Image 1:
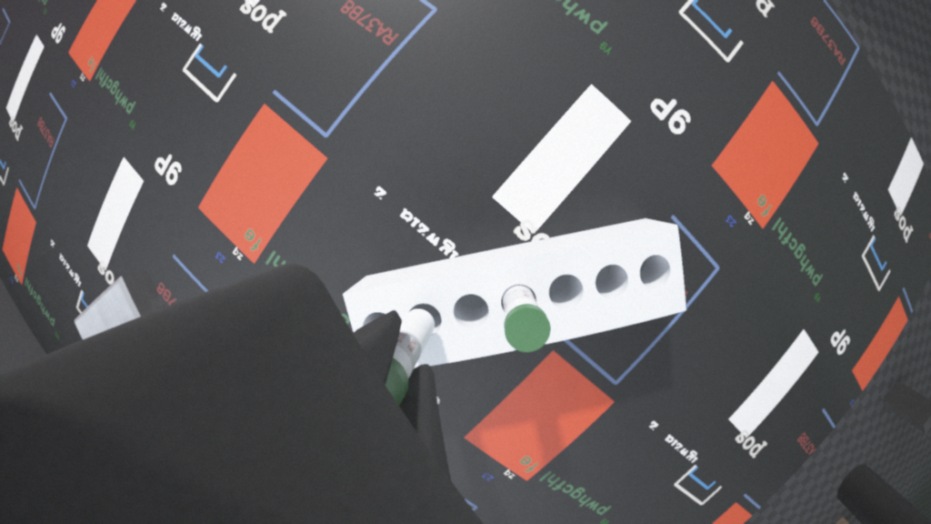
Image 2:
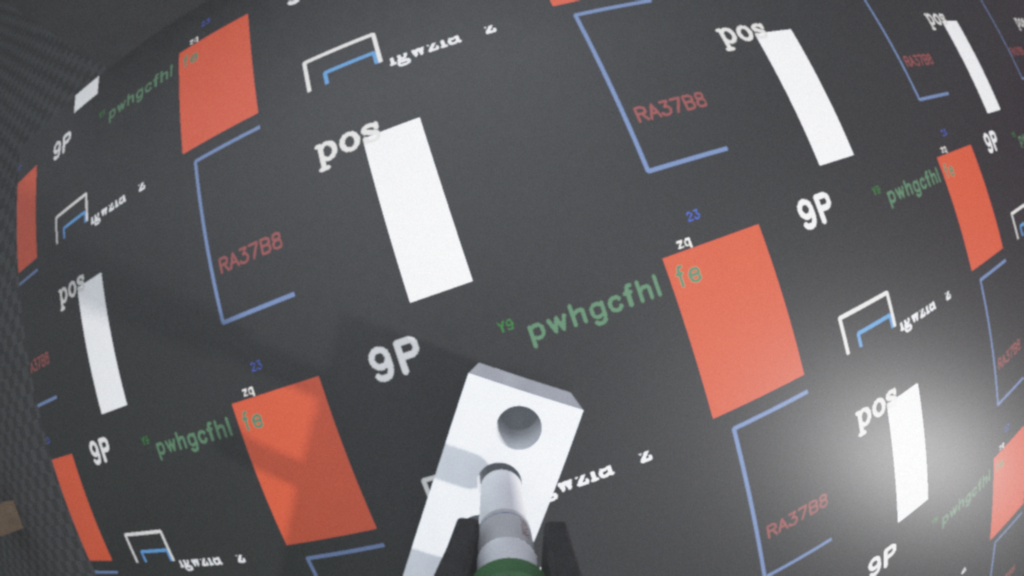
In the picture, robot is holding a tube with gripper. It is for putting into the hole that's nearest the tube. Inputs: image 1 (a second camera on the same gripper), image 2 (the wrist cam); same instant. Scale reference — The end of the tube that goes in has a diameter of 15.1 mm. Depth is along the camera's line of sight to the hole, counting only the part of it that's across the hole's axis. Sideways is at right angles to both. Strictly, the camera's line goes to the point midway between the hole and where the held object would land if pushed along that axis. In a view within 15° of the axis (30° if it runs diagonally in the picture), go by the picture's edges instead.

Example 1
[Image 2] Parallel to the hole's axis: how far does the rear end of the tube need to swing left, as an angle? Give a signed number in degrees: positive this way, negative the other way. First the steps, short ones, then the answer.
Tip at (501, 487)
50 mm back along its center line: (506, 551)
If it were straight, that would be at (493, 550)
The difference has a component of 12.2 px right
At about 3.78 px/mm, that's 12.2 / 3.78 = 3.2 mm
Its rear end leans asin(3.2 / 50) = 4° that way, so its tip points left
Answer: 4
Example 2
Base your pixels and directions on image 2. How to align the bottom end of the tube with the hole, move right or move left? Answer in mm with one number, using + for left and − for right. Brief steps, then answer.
Tip at (501, 487), hole at (499, 483)
Gap along the axis ≈ 7.4 mm
Pushed straight in, it lands at (501, 481)
Its miss has a component of 2.2 px right
Scale that way ≈ 2.62 px/mm
Offset = 2.2 / 2.62 = 0.8 mm
Answer: 0.8
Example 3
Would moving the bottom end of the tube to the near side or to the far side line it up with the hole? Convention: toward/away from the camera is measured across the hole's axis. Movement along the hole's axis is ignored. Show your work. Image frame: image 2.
Image 2: tip at (501, 487), hole at (499, 483)
Image 1: tip at (419, 324), hole at (424, 320)
Let g be the gap along the axis, d the offset away from image 2's camera, and s the offset to the right in image 2
s ≈ 0.8 mm
In image 2 it looks 1.5 mm out along the axis: 0.34 g + 0.94 d - 0.01 s = 1.5
In image 1 it looks 2.7 mm out along the axis: 0.33 g - 0.7 d - 0.63 s = 2.7
Solving: g = 7.4 mm, d = -1.1 mm
Answer: far side
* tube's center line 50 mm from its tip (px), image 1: (394, 359)
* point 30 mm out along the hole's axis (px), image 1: (414, 341)
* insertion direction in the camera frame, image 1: [0.04, -0.17, 0.98]
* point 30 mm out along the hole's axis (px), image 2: (495, 514)
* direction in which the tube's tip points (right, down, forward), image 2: [-0.05, 0.07, 1.00]
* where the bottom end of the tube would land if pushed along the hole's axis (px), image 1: (421, 319)
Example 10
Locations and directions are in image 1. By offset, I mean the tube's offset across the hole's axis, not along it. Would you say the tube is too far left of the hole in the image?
Yes
